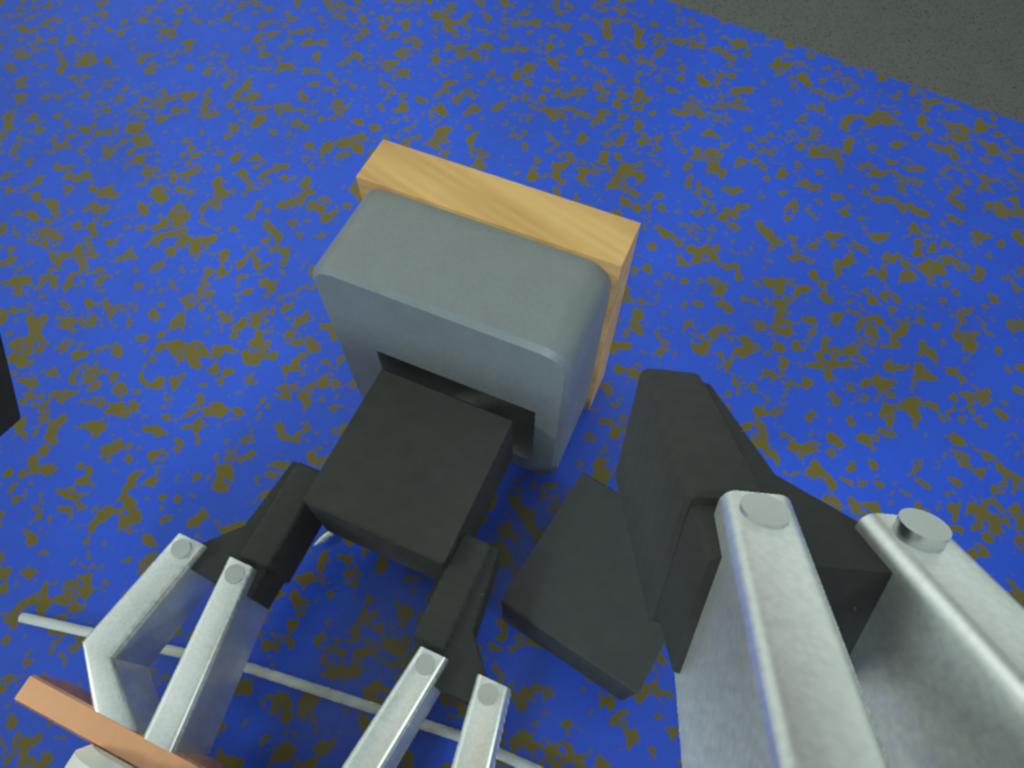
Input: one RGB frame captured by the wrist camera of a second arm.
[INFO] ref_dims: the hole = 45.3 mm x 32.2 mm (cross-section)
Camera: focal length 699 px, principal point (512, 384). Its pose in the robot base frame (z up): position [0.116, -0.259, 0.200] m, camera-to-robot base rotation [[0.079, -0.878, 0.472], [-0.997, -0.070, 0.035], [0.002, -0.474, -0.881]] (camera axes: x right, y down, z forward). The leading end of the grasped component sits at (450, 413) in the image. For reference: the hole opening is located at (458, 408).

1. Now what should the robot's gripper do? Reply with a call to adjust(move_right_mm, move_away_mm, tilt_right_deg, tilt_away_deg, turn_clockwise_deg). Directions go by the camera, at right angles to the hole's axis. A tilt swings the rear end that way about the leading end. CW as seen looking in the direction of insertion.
adjust(1.2, -0.8, 0, 0, 0)

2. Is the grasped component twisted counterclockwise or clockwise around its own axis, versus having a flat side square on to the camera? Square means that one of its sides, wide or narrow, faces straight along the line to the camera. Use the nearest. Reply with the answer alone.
Counterclockwise

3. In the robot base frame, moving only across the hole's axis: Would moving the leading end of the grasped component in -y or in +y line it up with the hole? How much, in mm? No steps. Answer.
1.4 mm -y

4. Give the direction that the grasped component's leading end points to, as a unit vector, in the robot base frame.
[0.94, -0.33, 0.00]

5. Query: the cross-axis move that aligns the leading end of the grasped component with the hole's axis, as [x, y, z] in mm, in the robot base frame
[-0.5, -1.4, 0.5]

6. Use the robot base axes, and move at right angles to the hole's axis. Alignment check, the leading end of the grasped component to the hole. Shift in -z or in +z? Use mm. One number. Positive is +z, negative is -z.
0.5

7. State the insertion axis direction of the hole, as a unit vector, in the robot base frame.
[0.95, -0.33, 0.00]
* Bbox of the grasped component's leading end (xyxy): [384, 369, 511, 455]
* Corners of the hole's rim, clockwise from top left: (376, 350), (535, 412), (531, 460), (394, 405)
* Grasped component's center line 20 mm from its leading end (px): (417, 476)
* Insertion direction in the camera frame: [0.40, -0.81, 0.44]
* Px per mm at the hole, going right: 3.6
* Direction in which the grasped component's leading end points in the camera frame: [0.40, -0.81, 0.43]
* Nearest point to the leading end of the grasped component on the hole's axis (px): (454, 414)
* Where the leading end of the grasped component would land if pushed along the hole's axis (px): (453, 407)
